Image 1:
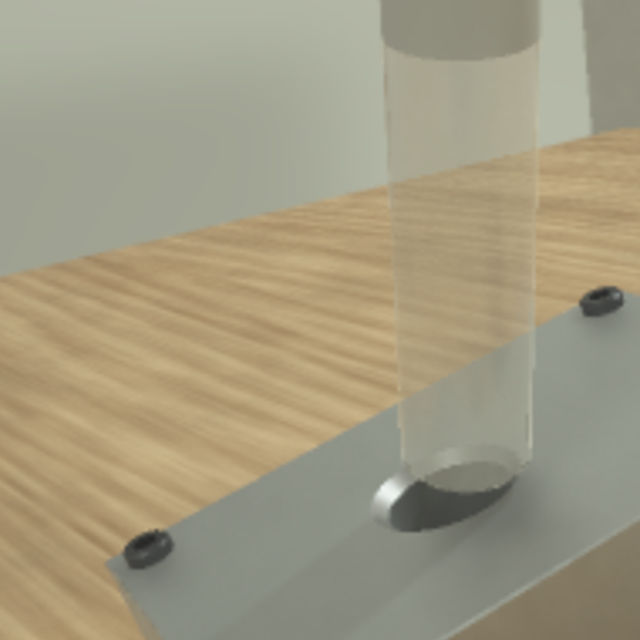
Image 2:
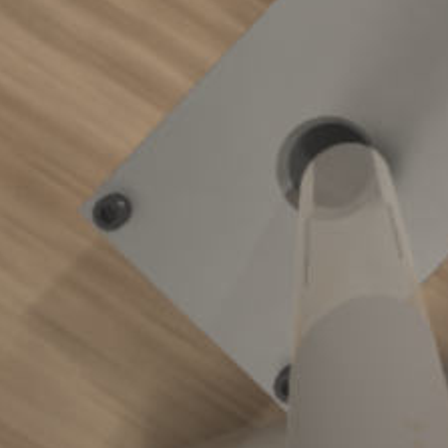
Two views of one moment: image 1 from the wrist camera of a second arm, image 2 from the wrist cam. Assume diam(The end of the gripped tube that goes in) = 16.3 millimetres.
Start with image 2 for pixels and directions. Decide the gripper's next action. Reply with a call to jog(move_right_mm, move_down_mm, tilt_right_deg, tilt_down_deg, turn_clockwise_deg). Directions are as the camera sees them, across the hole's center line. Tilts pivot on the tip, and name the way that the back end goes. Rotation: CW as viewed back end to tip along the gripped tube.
jog(-4.9, -1.4, -19, -2, 0)
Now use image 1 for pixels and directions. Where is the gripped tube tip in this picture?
[466, 457]
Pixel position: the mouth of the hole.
[445, 486]
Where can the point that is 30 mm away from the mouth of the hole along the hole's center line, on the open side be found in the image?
[366, 277]
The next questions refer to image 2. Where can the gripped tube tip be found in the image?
[345, 184]
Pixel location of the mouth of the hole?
[328, 168]
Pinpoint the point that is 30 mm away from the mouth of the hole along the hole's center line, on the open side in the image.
[264, 236]
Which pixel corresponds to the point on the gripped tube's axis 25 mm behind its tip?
[352, 247]
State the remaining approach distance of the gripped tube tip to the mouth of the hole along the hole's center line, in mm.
4.5 mm
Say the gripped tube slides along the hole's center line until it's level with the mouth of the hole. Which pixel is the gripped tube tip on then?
[352, 175]
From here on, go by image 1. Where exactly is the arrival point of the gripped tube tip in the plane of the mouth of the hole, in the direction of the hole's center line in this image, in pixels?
[477, 487]
